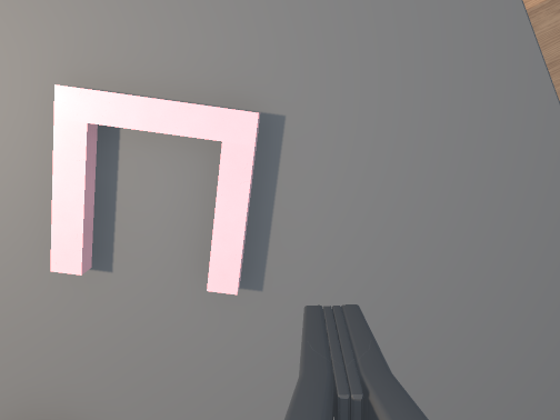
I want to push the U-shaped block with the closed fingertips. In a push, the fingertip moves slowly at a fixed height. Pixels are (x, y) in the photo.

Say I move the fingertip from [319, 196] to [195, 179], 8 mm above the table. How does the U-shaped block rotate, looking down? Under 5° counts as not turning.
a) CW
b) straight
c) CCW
b
